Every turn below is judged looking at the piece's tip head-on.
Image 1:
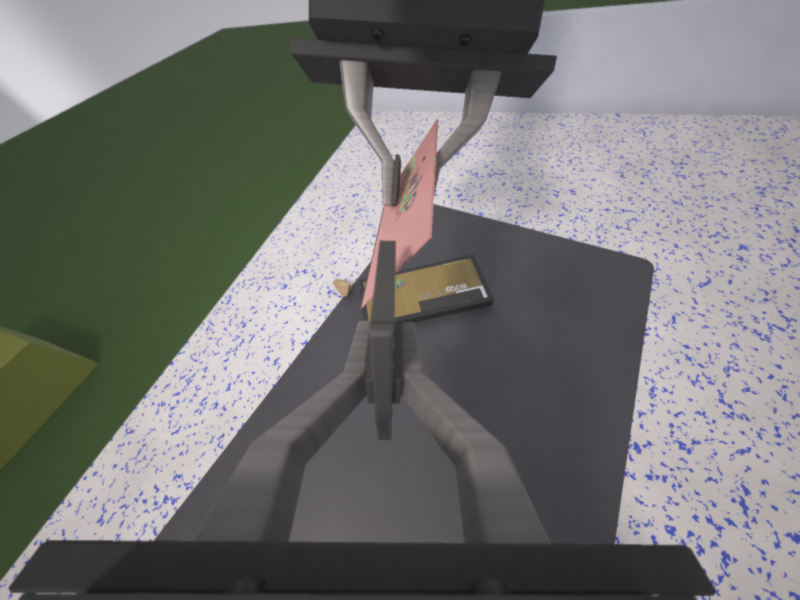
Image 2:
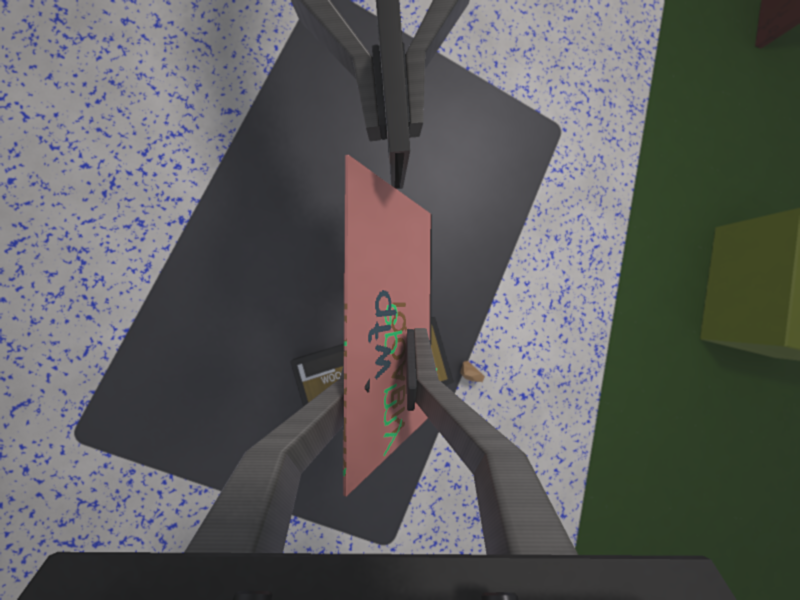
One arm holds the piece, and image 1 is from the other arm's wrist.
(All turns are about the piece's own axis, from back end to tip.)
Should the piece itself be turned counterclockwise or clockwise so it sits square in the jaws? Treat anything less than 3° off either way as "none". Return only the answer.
counterclockwise
